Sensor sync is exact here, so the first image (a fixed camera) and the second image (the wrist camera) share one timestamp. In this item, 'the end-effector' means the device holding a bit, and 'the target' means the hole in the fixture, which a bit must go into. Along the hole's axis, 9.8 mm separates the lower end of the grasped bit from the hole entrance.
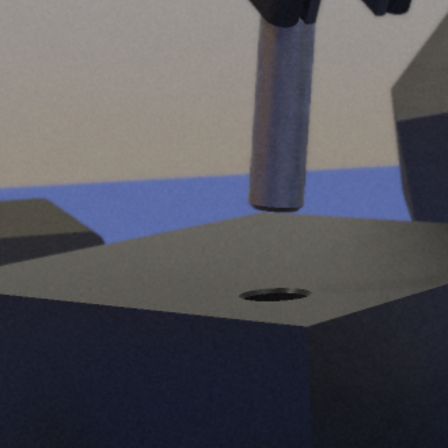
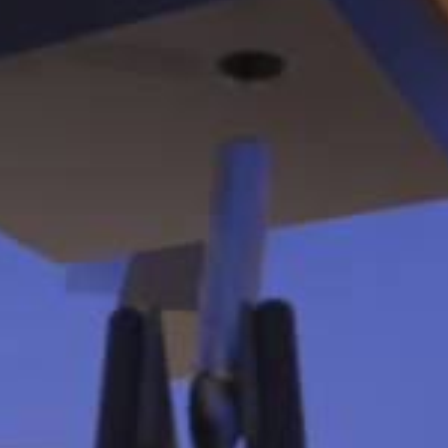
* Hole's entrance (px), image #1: [275, 294]
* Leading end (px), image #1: [275, 209]
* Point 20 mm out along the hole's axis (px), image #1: [269, 121]
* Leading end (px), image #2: [244, 148]
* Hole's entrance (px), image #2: [250, 69]
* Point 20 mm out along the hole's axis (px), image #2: [250, 231]
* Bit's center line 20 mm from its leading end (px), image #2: [227, 315]
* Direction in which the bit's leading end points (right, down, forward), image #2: [0.10, -0.91, 0.41]
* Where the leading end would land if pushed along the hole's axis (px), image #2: [245, 71]
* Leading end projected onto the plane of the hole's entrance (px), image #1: [278, 293]
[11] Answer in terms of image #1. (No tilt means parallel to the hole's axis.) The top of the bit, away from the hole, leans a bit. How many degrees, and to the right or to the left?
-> 6° to the right
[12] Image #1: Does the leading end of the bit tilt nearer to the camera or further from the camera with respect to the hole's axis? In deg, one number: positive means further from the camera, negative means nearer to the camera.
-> 1
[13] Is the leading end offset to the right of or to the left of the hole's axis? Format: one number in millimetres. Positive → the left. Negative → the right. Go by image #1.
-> 0
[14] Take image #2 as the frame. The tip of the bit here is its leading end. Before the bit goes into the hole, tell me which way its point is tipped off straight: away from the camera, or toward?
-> Away
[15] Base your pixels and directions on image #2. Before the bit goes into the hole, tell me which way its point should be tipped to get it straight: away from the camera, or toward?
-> Toward
